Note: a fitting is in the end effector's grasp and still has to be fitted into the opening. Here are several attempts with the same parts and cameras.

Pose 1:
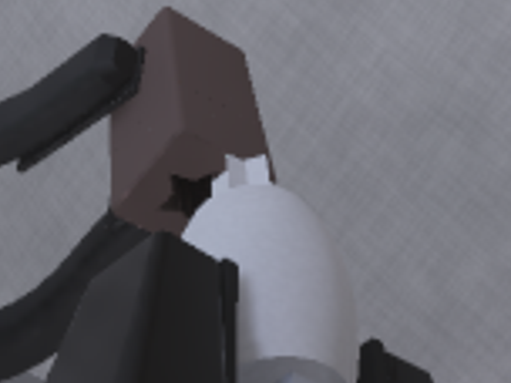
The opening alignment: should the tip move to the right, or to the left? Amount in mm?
Left, 6.3 mm

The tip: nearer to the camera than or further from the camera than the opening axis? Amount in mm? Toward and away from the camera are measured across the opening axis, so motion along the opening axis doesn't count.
Nearer, 7.3 mm

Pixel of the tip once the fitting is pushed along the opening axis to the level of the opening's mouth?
(236,143)

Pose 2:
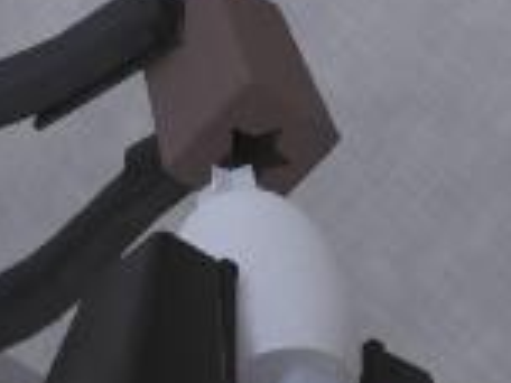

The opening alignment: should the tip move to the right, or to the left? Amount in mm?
Right, 3.8 mm

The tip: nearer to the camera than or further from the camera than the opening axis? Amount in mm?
Further, 2.9 mm

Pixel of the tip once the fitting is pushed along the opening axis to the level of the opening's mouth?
(228,183)

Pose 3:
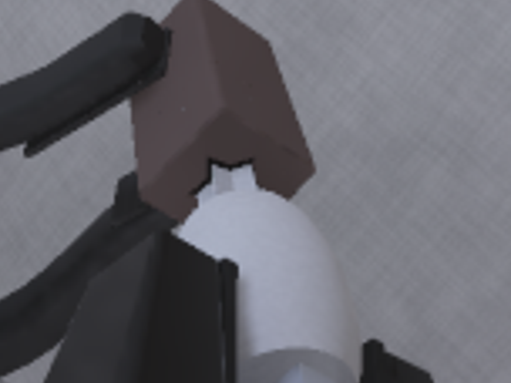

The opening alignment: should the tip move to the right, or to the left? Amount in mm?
0.0 mm

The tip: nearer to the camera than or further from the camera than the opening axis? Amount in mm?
0.0 mm

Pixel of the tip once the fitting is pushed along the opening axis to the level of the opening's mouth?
(228,184)

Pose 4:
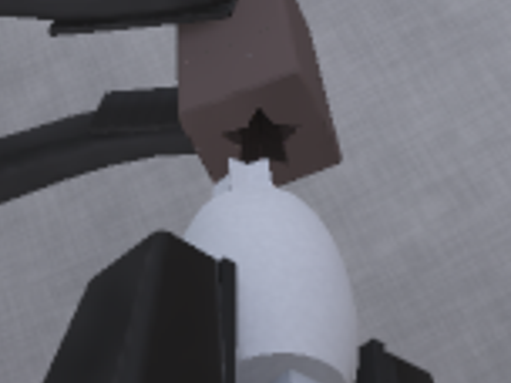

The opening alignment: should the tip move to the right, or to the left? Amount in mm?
Right, 2.4 mm

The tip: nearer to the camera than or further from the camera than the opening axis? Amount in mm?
Further, 1.9 mm

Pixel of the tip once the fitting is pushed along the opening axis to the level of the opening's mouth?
(243,156)

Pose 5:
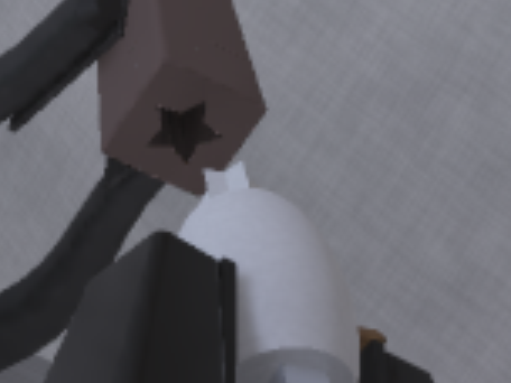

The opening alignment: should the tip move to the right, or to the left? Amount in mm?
Left, 3.8 mm

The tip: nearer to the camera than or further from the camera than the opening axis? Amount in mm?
Further, 3.2 mm

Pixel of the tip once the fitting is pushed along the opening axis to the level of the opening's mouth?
(219,147)

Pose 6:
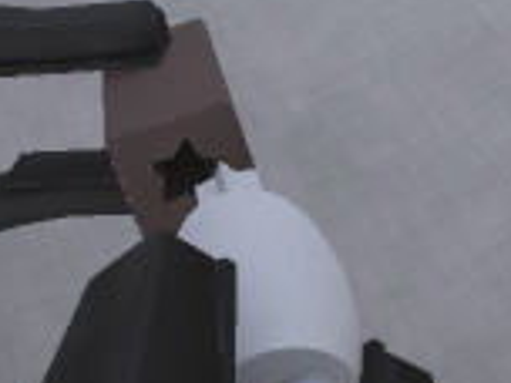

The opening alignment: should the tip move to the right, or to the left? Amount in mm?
Left, 4.4 mm

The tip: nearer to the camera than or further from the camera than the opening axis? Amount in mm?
Further, 1.5 mm

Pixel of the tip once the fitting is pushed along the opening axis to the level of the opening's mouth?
(225,176)

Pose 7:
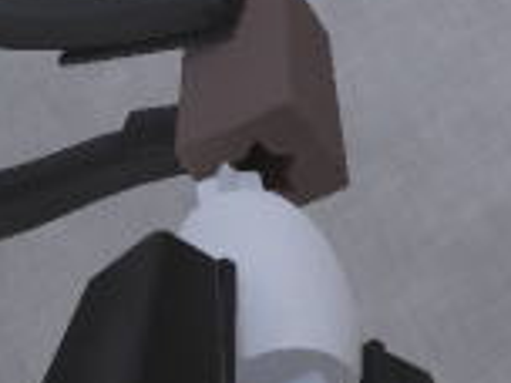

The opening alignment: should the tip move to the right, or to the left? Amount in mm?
Right, 4.0 mm

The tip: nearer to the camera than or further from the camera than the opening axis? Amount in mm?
Further, 1.5 mm

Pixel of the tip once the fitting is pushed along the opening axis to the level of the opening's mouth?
(228,181)
